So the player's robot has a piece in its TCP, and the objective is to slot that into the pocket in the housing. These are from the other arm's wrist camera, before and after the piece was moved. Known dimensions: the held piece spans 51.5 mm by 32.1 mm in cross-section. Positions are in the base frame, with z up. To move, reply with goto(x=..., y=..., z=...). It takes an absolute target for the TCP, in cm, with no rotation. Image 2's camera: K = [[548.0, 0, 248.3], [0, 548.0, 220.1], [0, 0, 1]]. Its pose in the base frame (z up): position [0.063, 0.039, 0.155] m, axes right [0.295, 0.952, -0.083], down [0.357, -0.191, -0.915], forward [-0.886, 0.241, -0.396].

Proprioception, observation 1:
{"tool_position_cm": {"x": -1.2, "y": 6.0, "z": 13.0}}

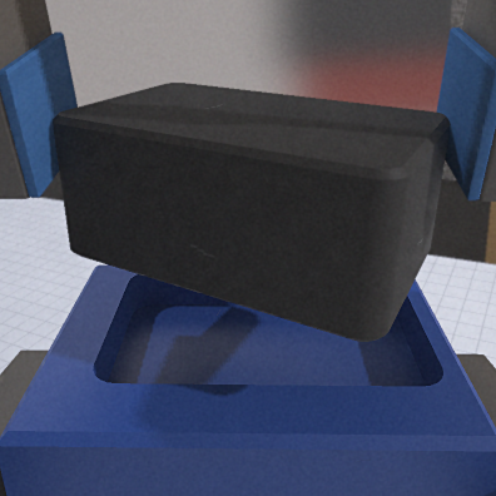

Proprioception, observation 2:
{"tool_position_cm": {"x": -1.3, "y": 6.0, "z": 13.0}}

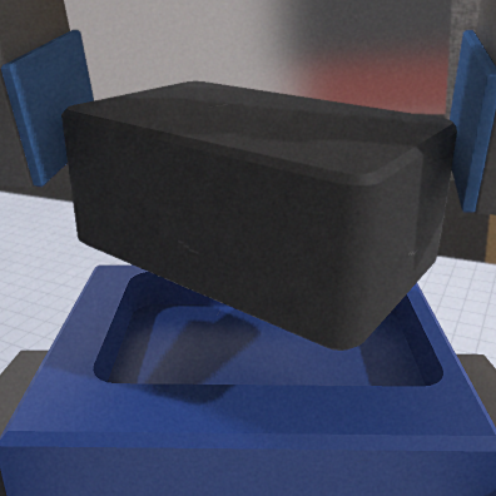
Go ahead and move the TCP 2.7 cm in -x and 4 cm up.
goto(x=-4.0, y=6.0, z=17.0)
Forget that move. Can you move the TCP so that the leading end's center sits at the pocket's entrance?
goto(x=-1.3, y=6.2, z=11.6)
